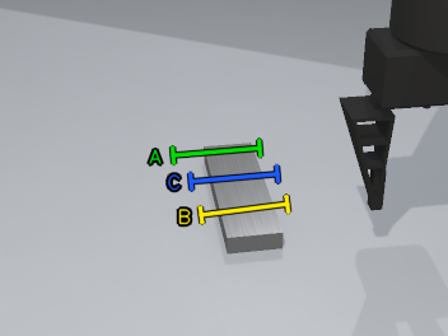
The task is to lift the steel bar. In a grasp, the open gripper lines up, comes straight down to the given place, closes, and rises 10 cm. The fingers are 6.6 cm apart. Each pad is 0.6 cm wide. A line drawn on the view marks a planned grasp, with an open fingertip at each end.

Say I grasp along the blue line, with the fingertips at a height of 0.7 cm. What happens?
It's held firmly, and lifts cleanly.
